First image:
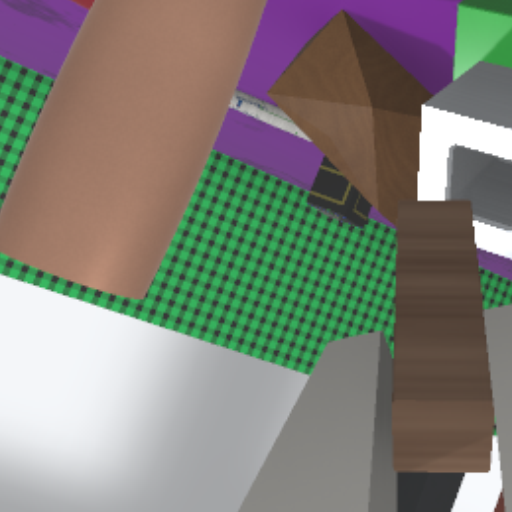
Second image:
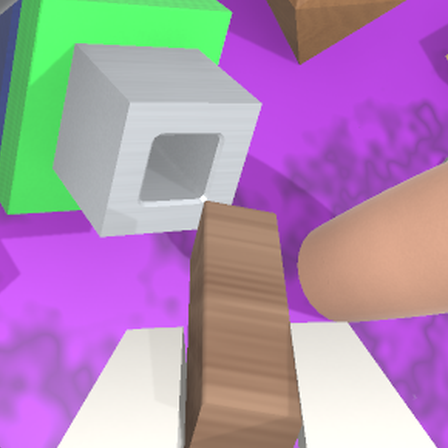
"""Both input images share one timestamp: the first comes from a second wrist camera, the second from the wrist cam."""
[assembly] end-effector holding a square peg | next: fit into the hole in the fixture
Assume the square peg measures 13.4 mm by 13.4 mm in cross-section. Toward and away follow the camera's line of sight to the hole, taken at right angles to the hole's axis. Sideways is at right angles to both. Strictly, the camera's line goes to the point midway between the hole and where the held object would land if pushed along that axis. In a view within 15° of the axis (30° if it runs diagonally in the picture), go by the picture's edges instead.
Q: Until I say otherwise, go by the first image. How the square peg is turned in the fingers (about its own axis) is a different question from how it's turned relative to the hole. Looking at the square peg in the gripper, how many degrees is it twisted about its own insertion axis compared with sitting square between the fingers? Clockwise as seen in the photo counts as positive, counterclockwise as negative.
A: 15.0°
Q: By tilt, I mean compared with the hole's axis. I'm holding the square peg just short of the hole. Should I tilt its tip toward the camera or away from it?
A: Toward the camera.
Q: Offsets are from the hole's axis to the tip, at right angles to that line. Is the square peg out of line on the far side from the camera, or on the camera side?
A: On the camera side, 1.5 mm.
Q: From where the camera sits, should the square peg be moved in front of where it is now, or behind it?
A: behind
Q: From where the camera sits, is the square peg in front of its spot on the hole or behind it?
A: in front
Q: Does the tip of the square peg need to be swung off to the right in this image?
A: Yes.
